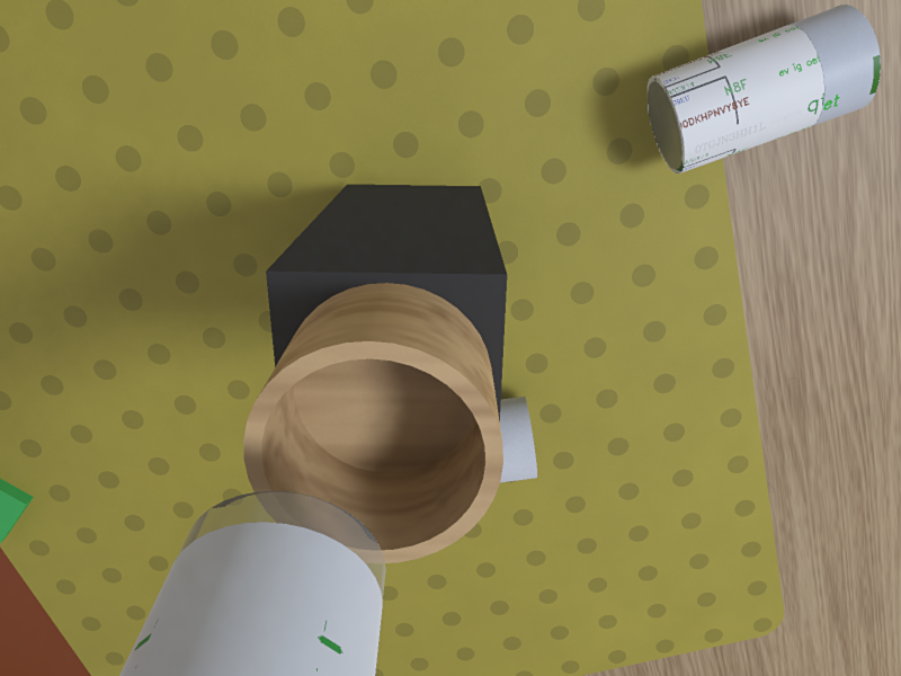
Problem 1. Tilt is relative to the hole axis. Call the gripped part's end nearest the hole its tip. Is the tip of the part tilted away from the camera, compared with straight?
No
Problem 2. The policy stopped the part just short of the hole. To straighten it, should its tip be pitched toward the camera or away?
Its tip should be pitched away from the camera.
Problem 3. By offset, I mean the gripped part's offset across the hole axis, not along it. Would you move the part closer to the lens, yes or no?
Yes
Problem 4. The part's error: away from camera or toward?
Away from the camera.
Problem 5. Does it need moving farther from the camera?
No.
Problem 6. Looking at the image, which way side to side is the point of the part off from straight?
Left
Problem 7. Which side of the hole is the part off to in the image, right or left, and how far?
Left, 9.6 mm
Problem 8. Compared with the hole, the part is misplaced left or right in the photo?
Left
